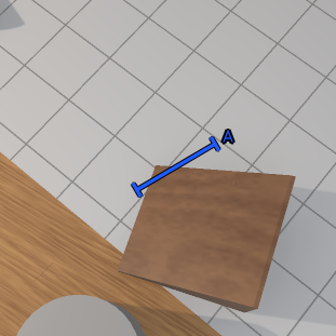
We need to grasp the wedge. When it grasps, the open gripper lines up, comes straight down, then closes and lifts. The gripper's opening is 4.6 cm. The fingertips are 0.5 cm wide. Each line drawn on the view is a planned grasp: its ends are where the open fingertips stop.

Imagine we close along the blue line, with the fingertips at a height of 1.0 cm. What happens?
It slips out as the fingers close.
